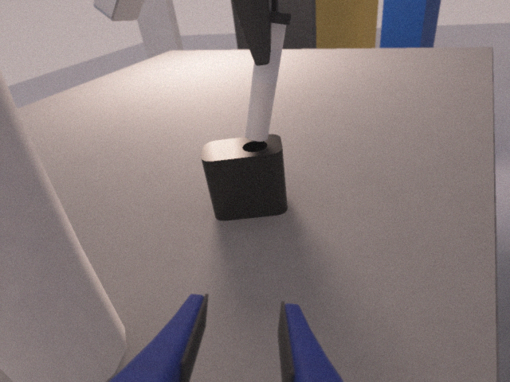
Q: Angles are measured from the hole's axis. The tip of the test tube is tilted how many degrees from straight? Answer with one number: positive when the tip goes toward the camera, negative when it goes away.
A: +5°

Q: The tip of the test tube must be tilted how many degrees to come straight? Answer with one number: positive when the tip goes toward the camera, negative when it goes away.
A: -5°

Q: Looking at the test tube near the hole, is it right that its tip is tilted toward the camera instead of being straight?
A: Yes

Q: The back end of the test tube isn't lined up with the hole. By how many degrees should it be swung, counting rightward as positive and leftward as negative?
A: -15°

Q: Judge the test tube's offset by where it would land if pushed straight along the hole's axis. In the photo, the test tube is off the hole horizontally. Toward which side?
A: The right side

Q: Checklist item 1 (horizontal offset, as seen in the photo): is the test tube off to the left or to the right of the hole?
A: Right
